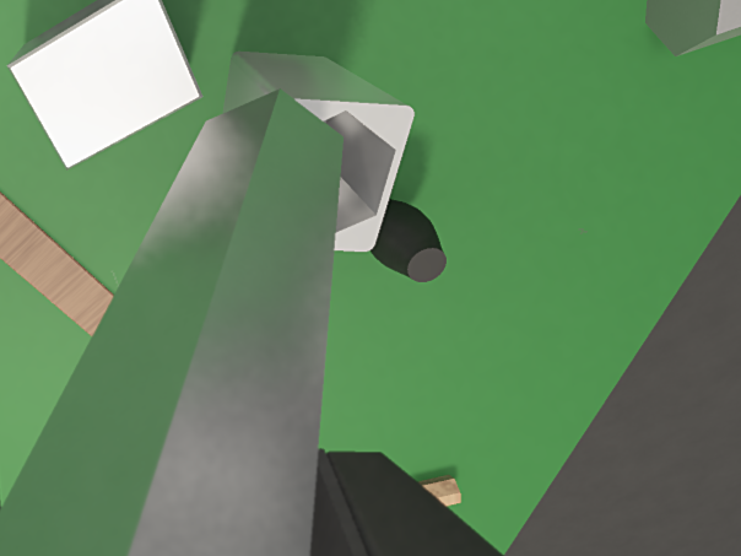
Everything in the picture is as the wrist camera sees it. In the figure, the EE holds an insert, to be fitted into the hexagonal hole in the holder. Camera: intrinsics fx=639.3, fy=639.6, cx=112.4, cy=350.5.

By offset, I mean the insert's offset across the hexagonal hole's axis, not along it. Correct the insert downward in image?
Yes

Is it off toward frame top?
Yes

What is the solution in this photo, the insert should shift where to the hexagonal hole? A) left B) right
B

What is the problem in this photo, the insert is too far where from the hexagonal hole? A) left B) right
A

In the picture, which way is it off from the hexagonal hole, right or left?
left

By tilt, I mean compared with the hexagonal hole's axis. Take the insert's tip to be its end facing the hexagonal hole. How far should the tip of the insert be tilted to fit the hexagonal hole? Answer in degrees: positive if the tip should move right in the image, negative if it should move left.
-17°

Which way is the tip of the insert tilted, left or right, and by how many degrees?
Right, 17 degrees

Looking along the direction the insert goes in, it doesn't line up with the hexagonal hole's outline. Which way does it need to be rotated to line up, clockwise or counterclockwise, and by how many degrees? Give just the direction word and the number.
clockwise 2

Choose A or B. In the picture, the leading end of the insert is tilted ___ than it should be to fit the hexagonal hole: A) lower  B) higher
B

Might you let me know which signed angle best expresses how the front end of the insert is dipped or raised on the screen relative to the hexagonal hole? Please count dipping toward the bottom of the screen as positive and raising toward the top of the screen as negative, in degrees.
-7°

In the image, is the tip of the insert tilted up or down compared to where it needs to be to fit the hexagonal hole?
up
